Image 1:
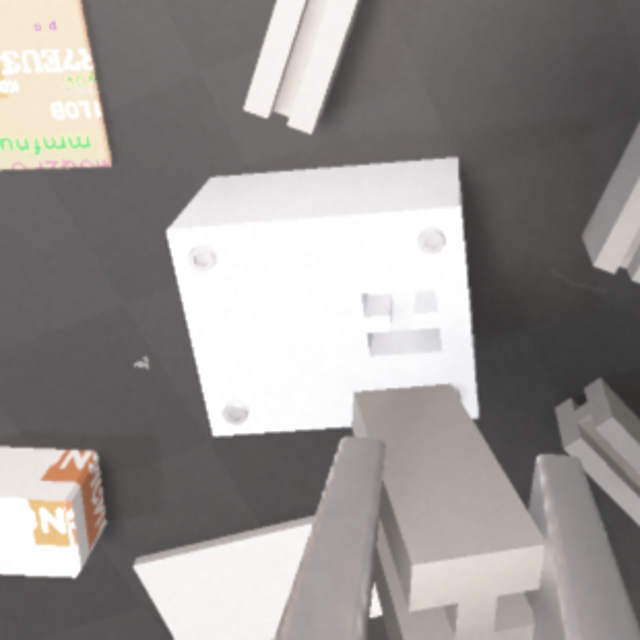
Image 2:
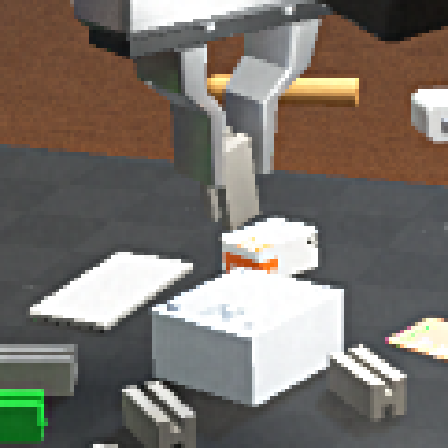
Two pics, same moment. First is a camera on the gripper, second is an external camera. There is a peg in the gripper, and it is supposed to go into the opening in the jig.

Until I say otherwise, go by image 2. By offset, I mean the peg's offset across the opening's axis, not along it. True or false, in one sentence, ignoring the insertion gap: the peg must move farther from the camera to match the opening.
True, it must move farther from the camera.
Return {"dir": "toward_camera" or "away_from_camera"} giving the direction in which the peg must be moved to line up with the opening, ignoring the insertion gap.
{"dir": "away_from_camera"}
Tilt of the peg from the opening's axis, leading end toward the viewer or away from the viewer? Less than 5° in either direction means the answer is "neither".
away
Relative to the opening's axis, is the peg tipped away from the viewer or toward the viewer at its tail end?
toward
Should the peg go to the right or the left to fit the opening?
It should go to the left.
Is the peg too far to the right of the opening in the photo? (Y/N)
Y
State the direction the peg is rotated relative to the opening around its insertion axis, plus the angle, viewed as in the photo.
clockwise, 10.4°
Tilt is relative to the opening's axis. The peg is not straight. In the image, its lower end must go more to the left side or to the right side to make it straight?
left
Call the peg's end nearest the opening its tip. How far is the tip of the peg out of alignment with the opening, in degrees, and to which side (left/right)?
6.1 degrees, right
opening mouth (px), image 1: (402, 322)
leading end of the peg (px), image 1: (399, 433)
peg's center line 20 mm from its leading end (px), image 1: (443, 539)
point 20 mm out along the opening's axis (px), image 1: (394, 393)
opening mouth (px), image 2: (223, 312)
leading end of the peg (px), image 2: (232, 214)
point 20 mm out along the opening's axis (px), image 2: (222, 257)
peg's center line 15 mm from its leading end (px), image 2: (227, 178)
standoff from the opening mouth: 37.5 mm
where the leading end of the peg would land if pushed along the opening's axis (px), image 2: (235, 319)
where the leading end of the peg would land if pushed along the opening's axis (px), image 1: (412, 286)
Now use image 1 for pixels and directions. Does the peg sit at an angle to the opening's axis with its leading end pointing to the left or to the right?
left
